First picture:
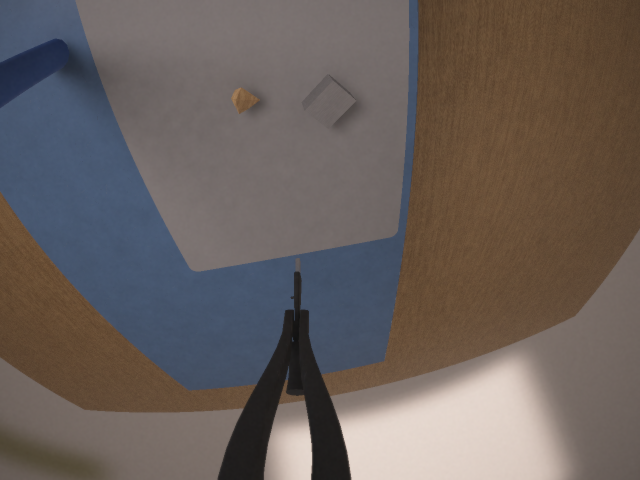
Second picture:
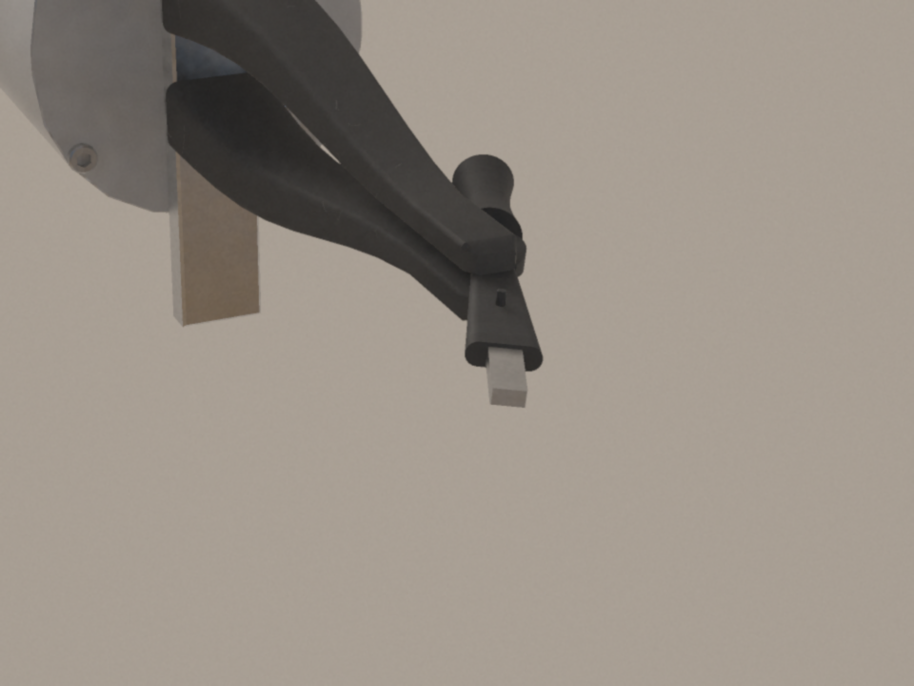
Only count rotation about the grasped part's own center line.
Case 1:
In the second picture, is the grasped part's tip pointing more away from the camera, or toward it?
toward

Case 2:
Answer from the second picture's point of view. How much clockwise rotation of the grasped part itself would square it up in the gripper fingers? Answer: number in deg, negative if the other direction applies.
-6
